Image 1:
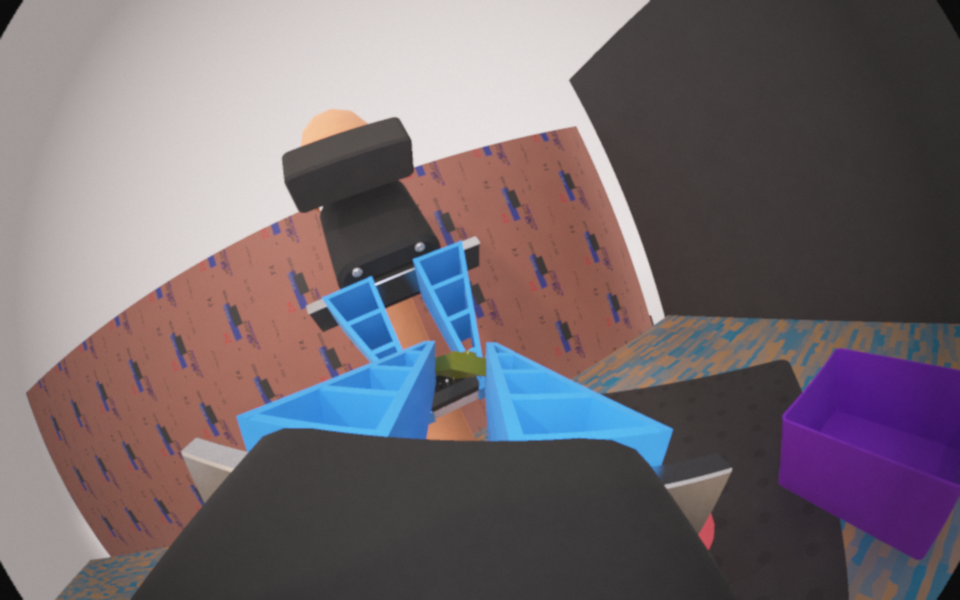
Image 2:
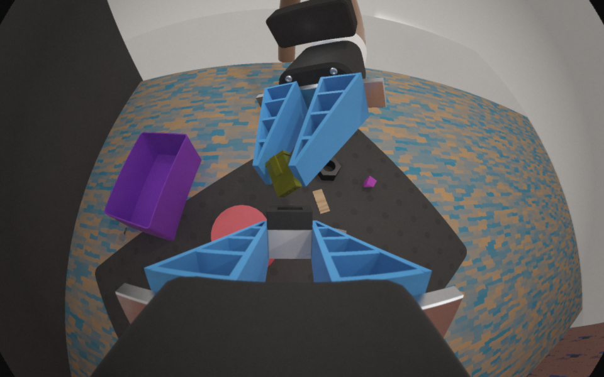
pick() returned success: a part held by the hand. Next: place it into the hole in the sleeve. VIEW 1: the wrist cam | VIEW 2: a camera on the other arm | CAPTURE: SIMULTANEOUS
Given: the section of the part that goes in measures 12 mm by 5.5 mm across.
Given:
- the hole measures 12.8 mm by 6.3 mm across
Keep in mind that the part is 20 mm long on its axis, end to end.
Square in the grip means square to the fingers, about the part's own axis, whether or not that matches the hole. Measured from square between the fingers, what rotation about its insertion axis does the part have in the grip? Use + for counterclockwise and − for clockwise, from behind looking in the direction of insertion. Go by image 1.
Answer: -6.4°

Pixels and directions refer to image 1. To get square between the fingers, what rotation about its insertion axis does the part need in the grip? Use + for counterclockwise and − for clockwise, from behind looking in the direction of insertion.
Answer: 6.4°

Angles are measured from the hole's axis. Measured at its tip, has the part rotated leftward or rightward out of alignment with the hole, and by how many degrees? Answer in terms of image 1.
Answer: Leftward, 27.2°

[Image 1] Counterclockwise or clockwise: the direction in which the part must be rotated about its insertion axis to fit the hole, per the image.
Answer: counterclockwise

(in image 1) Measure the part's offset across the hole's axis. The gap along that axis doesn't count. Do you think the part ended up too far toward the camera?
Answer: No

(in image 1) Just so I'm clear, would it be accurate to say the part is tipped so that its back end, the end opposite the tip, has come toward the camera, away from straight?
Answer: Yes
